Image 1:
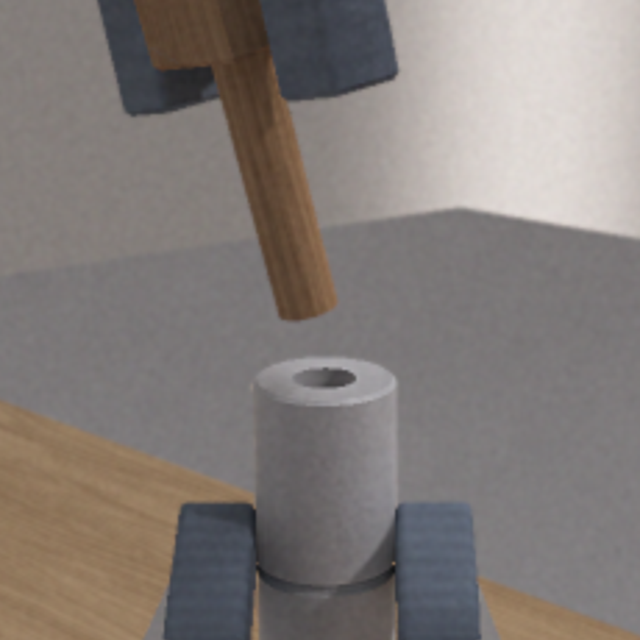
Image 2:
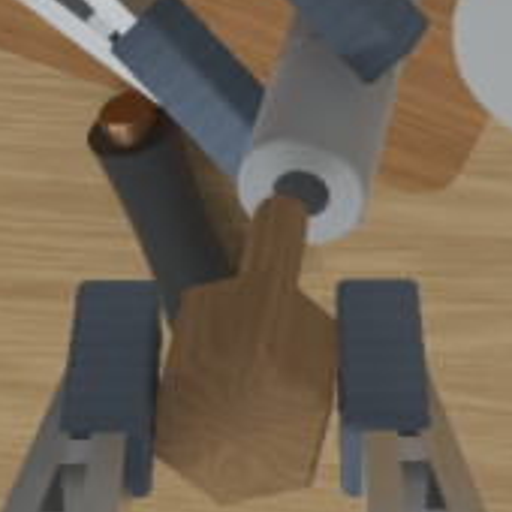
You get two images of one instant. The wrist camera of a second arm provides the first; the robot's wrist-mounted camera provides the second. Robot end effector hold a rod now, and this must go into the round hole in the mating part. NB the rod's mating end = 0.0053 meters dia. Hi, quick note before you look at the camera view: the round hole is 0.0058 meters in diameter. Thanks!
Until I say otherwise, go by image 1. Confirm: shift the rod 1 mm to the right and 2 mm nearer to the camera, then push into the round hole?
No. That move goes the wrong way. Tilt the rod's rear end 13 degrees to the right and 4 degrees further from the camera, pivoting on its leading end. Move the rod 1 mm to the right and 2 mm further from the camera. Then push it straight in.
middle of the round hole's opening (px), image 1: (324, 378)
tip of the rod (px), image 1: (308, 308)
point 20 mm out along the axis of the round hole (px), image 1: (322, 155)
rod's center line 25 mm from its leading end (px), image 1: (234, 26)
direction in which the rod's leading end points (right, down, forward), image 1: [0.23, 0.87, 0.45]
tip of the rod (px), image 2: (281, 219)
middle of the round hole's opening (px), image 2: (301, 194)
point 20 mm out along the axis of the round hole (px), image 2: (261, 329)
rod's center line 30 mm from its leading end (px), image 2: (247, 382)
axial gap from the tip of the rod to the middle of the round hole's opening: 7 mm
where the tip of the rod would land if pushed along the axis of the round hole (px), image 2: (294, 174)
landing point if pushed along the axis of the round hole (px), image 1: (309, 385)
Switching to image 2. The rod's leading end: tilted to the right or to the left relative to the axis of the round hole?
left
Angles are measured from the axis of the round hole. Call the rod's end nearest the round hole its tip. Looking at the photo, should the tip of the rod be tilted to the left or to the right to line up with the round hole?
To the right.
